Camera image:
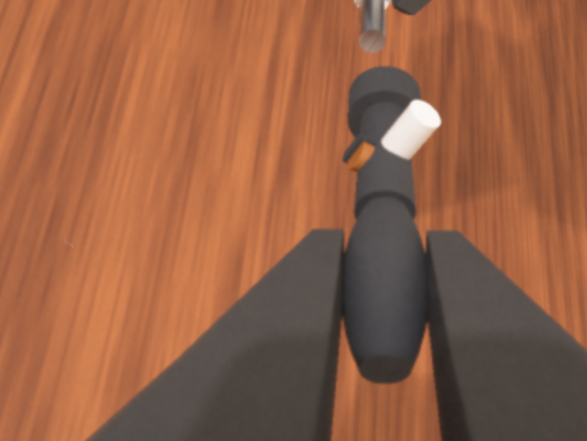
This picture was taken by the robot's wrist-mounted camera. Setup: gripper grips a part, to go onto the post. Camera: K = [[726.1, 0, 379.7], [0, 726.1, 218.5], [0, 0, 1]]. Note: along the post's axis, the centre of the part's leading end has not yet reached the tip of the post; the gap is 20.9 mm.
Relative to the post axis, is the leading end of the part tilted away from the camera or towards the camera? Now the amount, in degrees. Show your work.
If it were straight, the part would be seen about 36° from end-on
It's seen about 37° from end-on
Its back end leans 37 - 36 = 1° away from the camera, so its leading end points towards the camera
Answer: towards, 1 deg
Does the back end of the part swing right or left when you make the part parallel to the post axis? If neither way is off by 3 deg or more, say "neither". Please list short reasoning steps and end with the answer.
Leading end at (384, 95)
50 mm back along its center line: (385, 261)
If it were straight, that would be at (387, 259)
The difference has a component of 2.9 px left
At about 5.49 px/mm, that's 2.9 / 5.49 = 0.5 mm
Its back end leans asin(0.5 / 50) = 1° that way, so its leading end points right
Answer: neither
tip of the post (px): (372, 41)
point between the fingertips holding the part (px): (384, 259)
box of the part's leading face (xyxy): [349, 65, 420, 123]
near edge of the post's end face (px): (372, 29)
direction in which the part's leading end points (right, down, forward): [0.00, -0.73, 0.69]
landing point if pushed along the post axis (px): (383, 45)
